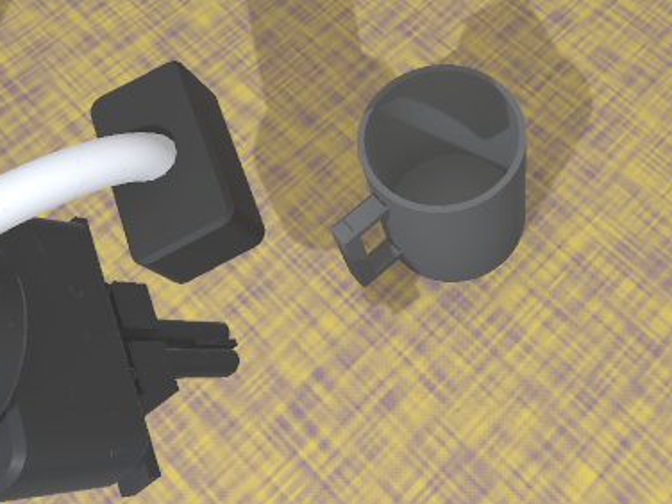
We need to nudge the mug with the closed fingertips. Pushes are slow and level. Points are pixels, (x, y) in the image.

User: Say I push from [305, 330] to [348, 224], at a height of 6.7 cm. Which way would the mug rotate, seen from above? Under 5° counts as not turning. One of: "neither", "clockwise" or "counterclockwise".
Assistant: clockwise
